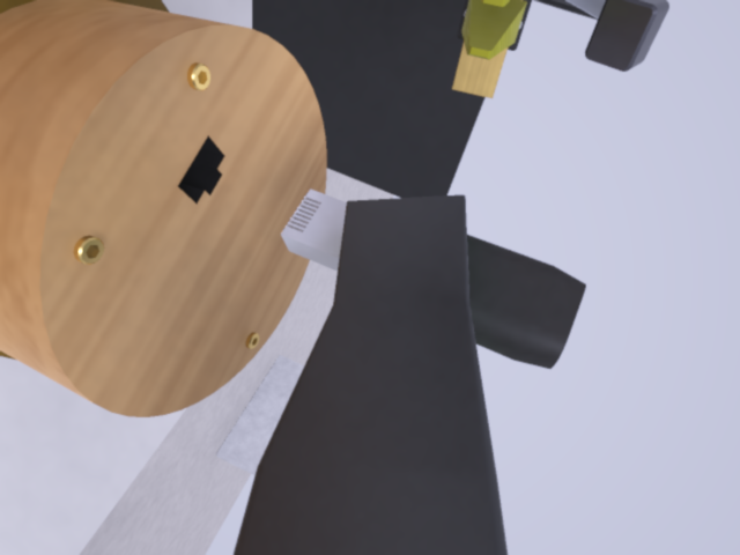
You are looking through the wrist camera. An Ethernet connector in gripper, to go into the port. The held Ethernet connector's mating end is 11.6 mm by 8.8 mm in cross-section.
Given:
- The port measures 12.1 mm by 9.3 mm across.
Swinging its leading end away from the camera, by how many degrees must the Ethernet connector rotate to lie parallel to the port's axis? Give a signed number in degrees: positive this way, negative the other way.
+2
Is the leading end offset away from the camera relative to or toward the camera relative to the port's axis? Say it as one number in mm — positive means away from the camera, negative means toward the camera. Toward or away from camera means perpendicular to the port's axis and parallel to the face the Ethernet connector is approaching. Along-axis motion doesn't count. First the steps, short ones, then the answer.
Leading end at (298, 219), port at (202, 170)
Gap along the axis ≈ 19.6 mm
Pushed straight in, it lands at (222, 194)
Its miss has a component of 25.5 px away from the camera
Scale that way ≈ 3.2 px/mm
Offset = 25.5 / 3.2 = 8.0 mm
So: +8.0
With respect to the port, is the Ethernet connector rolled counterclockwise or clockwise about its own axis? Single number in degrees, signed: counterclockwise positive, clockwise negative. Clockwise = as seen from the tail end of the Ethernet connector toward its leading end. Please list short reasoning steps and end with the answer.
Across its leading end, its midline runs from (283, 242) to (312, 198)
Matched to the port, that would run from (285, 244) to (311, 196)
So it's rolled about 8° clockwise
So: -8
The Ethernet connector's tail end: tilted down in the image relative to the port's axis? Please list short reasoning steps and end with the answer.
Leading end at (298, 219)
50 mm back along its center line: (540, 315)
If it were straight, that would be at (546, 303)
The difference has a component of 14.1 px down in the image
At about 5.8 px/mm, that's 14.1 / 5.8 = 2.4 mm
Its tail end leans asin(2.4 / 50) = 3° that way, so its leading end points up in the image
So: yes
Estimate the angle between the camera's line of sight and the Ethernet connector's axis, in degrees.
64°
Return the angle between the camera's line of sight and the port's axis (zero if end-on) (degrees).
50°
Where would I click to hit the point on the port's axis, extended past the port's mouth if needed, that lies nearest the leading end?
(284, 196)
